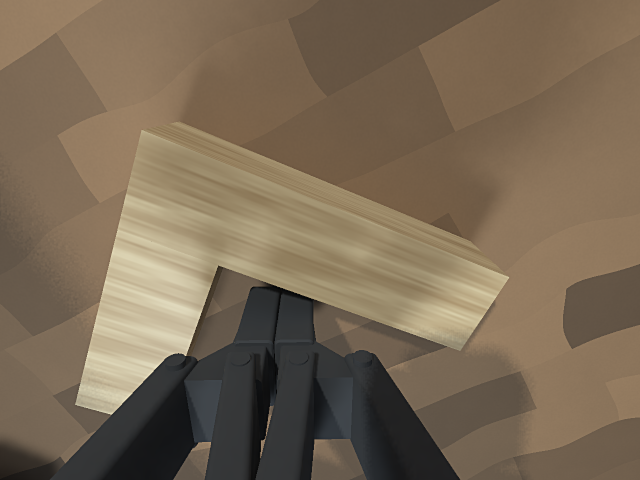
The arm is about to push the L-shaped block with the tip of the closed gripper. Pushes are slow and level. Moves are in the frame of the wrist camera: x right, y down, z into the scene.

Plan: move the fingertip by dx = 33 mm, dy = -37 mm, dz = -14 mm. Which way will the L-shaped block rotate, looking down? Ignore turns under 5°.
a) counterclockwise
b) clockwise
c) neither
a
